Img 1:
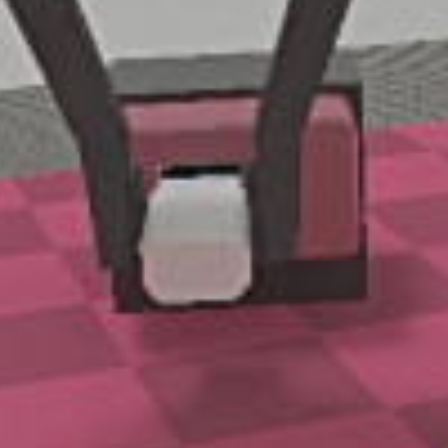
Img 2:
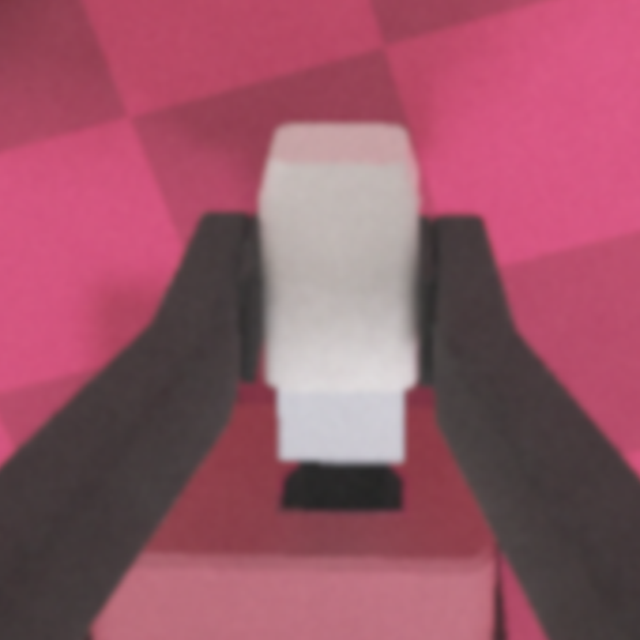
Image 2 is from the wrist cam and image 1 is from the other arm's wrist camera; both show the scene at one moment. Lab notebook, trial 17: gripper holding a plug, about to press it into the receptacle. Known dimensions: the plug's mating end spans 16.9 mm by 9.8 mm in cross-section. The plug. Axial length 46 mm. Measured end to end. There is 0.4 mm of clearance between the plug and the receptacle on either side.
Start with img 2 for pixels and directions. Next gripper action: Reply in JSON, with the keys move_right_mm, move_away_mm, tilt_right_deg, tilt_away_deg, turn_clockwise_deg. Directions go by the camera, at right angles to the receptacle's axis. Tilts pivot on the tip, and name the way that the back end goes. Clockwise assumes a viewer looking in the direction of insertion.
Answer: {"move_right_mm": 0.0, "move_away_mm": -0.1, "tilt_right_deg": 0, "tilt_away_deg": 0, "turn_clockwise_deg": 0}
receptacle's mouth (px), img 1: (201, 188)
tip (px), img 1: (200, 199)
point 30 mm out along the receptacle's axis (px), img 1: (198, 230)
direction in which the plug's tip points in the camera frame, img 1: [-0.07, -0.36, 0.93]
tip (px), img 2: (343, 437)
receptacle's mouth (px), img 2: (343, 484)
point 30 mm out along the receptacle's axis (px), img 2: (342, 305)
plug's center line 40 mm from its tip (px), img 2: (340, 186)
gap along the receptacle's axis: 0.008 m
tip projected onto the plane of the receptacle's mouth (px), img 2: (343, 484)
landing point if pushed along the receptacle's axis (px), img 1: (201, 188)
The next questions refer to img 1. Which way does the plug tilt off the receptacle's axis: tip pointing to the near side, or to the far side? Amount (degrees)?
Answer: near side, 0.1 degrees
